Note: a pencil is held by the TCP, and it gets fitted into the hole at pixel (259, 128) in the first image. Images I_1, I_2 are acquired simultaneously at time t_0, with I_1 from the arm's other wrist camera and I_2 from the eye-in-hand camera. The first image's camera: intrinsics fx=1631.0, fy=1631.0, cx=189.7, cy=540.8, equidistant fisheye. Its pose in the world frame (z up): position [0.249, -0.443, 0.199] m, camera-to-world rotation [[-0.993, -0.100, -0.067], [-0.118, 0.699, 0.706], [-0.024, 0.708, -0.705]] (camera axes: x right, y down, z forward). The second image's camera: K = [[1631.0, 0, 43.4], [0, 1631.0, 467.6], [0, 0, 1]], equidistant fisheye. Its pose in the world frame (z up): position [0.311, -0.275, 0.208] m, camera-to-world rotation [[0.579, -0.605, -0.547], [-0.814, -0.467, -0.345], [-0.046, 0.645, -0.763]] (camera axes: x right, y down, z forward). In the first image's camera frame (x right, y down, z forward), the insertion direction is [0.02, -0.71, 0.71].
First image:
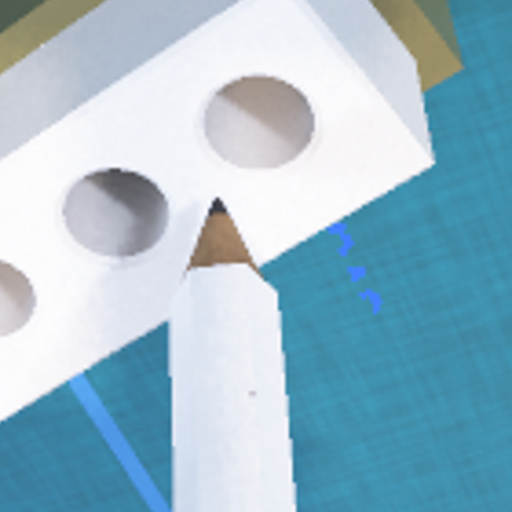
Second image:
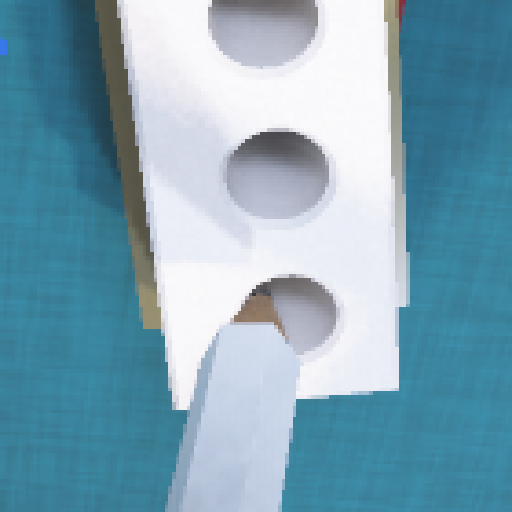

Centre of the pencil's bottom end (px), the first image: [217, 201]
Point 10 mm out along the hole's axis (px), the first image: [260, 178]
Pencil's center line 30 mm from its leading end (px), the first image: [229, 418]
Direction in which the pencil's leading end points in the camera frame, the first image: [-0.03, -0.81, 0.59]
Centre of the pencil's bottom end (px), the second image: [263, 290]
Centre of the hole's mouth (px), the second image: [289, 320]
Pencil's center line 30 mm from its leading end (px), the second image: [234, 449]
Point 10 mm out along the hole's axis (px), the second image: [295, 371]
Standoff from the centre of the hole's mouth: 4 mm
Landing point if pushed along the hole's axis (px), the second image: [261, 270]
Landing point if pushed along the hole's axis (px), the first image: [217, 180]

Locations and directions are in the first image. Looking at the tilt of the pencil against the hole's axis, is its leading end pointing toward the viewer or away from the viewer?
Toward

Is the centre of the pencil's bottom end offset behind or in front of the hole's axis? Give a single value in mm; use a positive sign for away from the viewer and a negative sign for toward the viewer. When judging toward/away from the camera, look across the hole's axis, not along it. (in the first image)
7

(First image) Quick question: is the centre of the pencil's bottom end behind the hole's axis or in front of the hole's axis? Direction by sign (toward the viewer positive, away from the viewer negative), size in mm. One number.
-7

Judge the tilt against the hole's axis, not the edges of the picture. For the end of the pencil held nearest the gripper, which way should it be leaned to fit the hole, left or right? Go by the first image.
left

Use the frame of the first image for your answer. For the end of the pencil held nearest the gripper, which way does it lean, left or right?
right

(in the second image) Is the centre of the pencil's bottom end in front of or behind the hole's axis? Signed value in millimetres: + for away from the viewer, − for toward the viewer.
-8

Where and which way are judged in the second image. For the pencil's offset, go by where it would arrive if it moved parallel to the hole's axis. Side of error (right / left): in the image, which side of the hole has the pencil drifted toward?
Left
